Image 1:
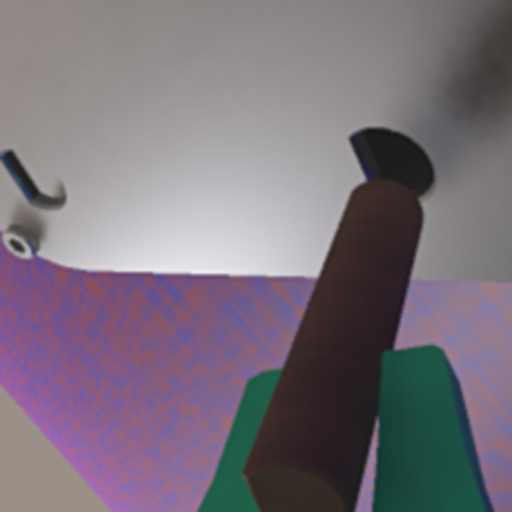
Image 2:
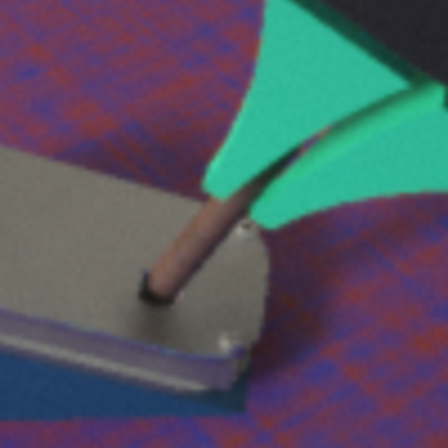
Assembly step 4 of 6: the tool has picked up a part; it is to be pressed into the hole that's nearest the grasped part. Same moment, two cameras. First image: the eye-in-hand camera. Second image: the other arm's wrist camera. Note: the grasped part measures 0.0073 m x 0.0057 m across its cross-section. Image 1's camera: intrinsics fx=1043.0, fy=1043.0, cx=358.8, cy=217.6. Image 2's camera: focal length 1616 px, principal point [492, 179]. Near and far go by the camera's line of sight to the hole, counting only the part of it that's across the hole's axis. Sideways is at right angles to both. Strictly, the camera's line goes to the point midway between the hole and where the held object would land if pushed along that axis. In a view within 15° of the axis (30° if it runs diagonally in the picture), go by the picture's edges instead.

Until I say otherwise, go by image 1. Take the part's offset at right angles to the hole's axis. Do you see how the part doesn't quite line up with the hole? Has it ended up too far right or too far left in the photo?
It's ended up too far right.

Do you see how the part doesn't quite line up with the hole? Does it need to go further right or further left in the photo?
It needs to go further left.

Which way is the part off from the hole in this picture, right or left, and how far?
Right, 2 mm

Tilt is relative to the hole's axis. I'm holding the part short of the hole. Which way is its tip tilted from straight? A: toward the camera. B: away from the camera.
B

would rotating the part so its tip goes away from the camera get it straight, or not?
no

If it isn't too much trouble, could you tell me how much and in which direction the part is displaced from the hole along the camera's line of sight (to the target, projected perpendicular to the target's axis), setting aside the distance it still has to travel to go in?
2 mm away from the camera

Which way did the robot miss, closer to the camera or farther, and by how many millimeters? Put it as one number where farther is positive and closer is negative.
+2 mm

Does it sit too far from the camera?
Yes.

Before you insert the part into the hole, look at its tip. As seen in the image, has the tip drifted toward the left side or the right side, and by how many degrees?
The left side, 6 degrees

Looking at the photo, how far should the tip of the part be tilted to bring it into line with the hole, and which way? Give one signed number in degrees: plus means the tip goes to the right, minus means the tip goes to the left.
6°

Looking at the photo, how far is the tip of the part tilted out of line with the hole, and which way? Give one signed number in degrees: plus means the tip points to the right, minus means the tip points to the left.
-6°
